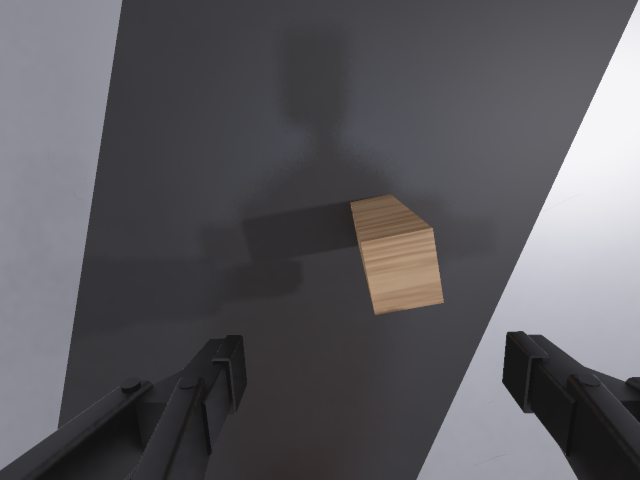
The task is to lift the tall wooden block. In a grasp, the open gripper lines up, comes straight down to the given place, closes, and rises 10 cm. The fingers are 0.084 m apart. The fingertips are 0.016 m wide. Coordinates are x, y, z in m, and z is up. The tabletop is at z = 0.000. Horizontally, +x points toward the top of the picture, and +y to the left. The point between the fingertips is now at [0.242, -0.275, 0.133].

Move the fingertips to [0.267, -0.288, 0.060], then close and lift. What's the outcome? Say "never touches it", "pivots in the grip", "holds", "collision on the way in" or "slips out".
holds

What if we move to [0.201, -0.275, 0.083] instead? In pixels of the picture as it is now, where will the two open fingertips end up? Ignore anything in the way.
[273, 378] and [447, 377]

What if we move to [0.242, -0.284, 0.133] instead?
[271, 360] and [531, 358]

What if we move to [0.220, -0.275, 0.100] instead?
[266, 364] and [462, 362]

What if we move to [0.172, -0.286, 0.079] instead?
[298, 422] and [462, 422]

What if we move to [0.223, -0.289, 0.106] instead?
[298, 366] and [505, 364]

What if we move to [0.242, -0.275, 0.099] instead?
[264, 314] and [466, 311]

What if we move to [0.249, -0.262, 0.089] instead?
[239, 292] and [429, 288]
